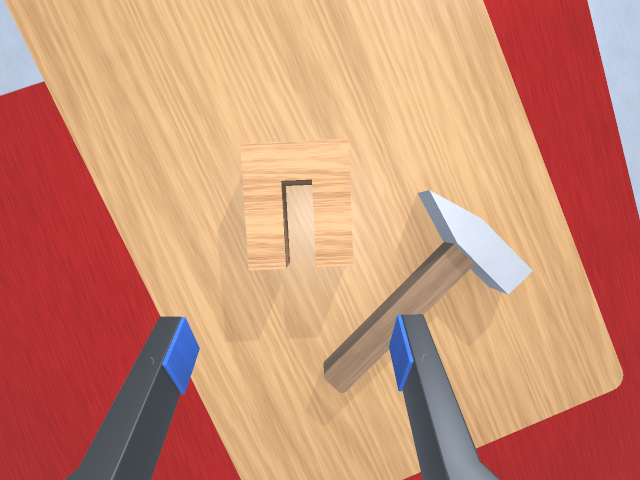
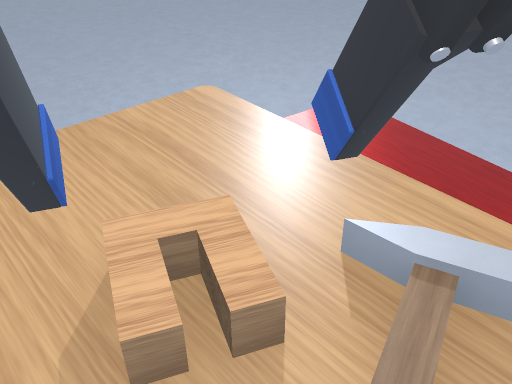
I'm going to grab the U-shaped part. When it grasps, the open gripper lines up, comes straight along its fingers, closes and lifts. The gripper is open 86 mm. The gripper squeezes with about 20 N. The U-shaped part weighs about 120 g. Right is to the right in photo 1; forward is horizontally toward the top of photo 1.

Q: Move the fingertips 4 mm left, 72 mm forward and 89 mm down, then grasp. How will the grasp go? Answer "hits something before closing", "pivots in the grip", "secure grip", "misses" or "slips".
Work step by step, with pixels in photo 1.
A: Open fingertips: (235, 186) and (356, 186)
Their height above the table: 38 mm
Way in: clear.
The fingers overlap it by 3 mm from their tips.
Width at the pads: 77 mm
Once gripped, the pads press on it head-on.
Weight: about 120 g
Center of mass: (298, 202)
The pads can hold that.
Answer: secure grip
